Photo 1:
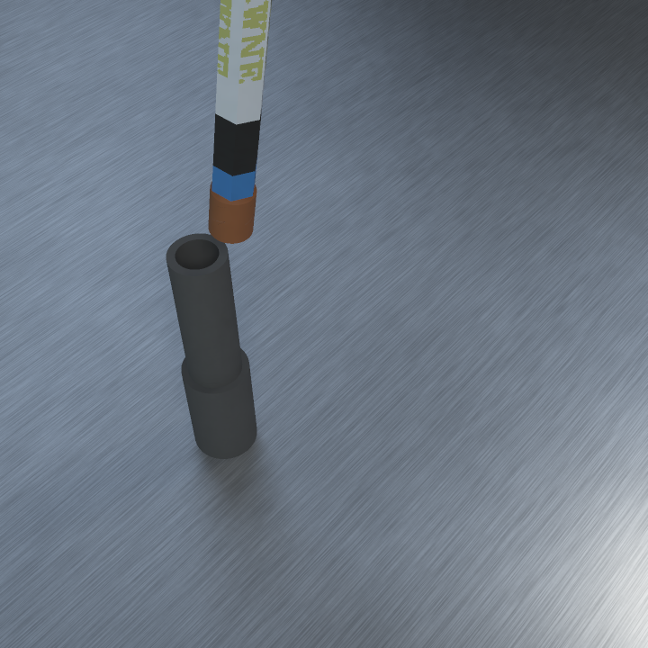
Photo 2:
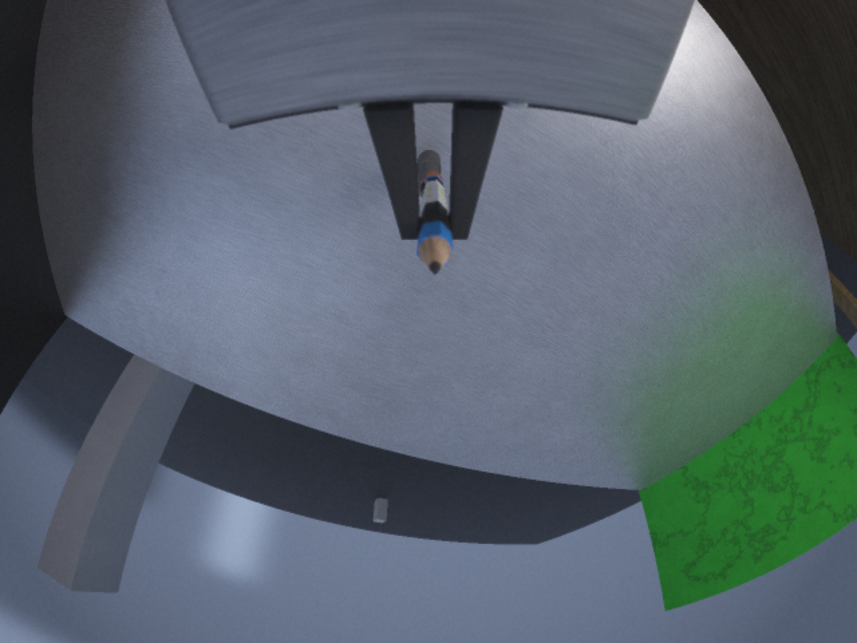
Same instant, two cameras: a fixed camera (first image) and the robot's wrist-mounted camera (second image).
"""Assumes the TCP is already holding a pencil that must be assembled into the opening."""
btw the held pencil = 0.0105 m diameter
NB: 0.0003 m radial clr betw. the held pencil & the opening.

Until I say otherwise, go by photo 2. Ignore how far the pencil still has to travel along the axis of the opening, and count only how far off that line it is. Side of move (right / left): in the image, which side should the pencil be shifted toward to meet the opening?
Left
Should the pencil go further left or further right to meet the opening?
left
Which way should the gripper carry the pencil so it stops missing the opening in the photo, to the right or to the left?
It should carry it to the left.
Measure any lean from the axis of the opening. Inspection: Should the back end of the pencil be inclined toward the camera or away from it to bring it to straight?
The back end should be inclined 8.4° away from the camera.
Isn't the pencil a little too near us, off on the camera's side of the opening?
Yes
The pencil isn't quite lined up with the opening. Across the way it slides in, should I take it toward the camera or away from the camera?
away
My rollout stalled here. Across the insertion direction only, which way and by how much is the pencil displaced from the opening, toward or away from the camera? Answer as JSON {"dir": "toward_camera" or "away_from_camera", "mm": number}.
{"dir": "toward_camera", "mm": 11.1}
